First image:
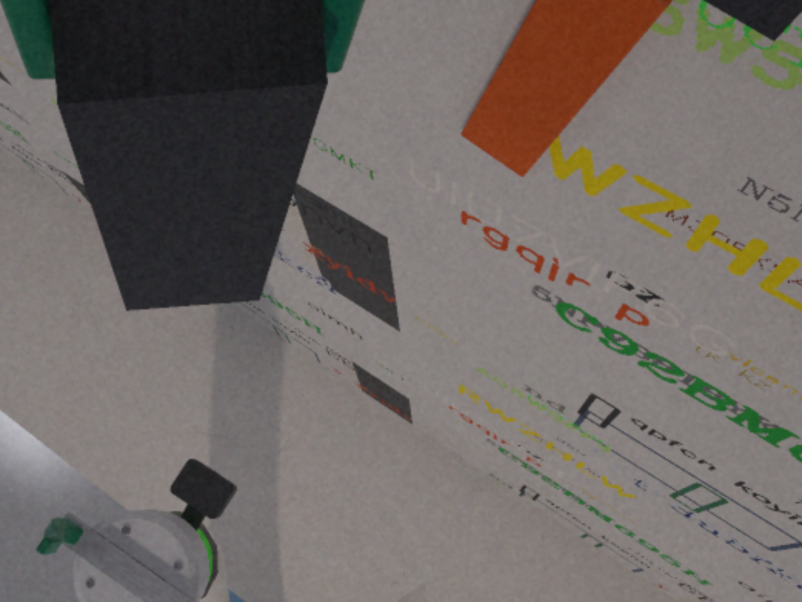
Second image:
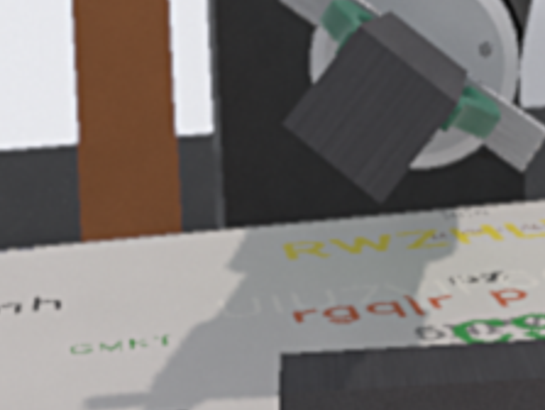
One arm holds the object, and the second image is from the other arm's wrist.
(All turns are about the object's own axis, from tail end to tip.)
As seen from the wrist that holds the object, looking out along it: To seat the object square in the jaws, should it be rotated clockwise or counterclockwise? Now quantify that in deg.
3 degrees clockwise
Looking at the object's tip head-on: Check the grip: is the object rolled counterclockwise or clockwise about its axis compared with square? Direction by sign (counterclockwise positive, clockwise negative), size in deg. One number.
-3
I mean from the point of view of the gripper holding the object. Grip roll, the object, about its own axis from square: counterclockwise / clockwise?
Counterclockwise
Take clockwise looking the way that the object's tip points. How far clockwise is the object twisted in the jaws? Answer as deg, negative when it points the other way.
-3
